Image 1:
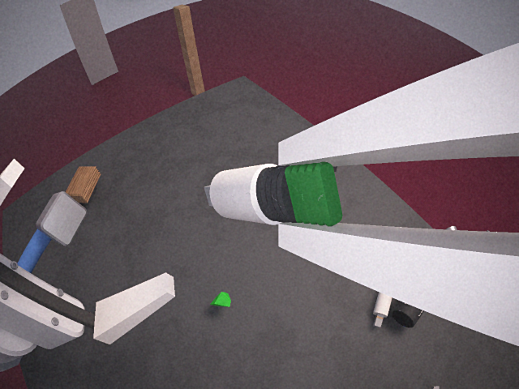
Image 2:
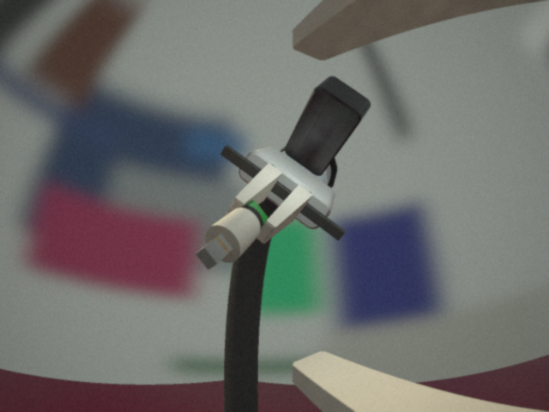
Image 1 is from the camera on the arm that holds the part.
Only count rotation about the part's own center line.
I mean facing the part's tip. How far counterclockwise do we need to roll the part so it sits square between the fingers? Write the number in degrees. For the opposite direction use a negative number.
+18

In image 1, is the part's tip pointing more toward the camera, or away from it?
Away
